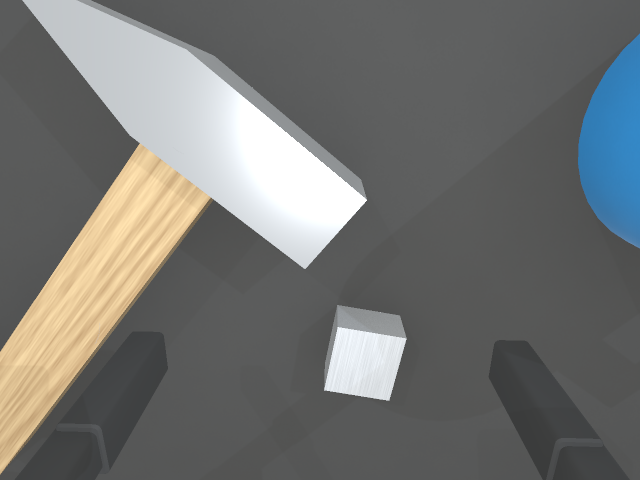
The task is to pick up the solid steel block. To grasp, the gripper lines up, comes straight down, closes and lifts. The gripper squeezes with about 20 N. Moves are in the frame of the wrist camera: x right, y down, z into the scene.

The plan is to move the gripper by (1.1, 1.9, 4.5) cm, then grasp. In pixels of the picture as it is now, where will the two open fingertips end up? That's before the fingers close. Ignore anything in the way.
(236, 370) and (472, 377)

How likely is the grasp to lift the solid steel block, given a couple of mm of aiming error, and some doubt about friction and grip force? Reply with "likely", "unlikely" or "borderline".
likely
